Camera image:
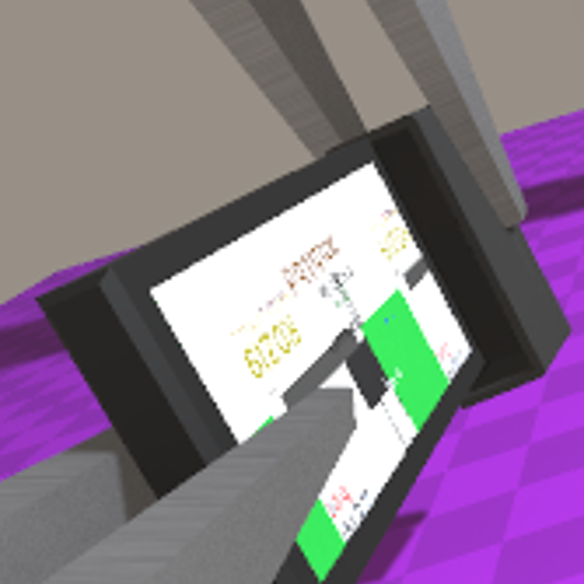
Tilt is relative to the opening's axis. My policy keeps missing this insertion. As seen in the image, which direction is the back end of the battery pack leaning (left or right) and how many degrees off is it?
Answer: Right, 5.1 degrees
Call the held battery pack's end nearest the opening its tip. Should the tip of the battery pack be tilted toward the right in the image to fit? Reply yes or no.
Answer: yes
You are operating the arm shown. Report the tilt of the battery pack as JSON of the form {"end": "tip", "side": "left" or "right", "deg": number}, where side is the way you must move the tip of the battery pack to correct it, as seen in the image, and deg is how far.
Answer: {"end": "tip", "side": "right", "deg": 5.1}
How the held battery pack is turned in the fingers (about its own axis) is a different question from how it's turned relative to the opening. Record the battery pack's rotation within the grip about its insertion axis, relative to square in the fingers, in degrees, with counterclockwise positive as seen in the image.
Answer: +22.7°
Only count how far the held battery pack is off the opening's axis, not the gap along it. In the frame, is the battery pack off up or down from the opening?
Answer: up
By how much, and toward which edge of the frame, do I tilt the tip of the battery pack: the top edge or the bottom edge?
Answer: 1.6° toward the top edge
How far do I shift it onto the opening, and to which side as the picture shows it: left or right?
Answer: 1 mm to the right
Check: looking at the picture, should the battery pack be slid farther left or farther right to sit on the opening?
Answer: Farther right
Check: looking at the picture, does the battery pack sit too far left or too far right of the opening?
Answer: Too far left
